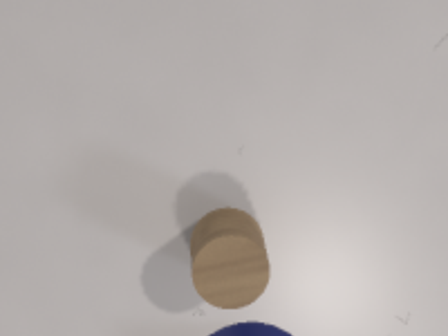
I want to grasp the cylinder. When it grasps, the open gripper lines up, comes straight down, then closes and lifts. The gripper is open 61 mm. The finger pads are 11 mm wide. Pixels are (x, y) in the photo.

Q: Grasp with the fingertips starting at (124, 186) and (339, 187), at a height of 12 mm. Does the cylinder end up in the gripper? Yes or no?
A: No
